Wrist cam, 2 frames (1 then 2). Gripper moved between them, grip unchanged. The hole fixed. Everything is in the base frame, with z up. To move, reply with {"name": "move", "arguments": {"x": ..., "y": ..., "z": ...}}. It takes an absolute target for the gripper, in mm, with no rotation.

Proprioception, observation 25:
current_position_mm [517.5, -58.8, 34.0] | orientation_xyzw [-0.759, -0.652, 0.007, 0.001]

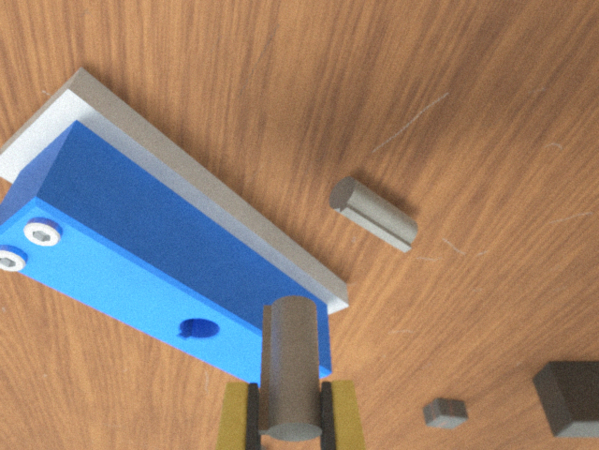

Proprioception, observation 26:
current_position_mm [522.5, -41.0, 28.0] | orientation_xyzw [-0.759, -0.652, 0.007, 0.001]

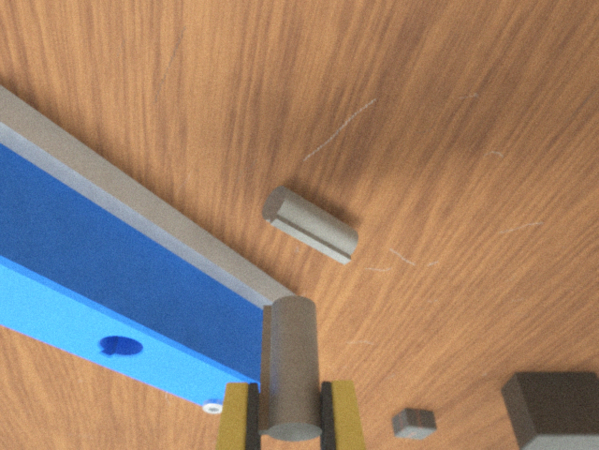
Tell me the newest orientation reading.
[-0.759, -0.652, 0.007, 0.001]
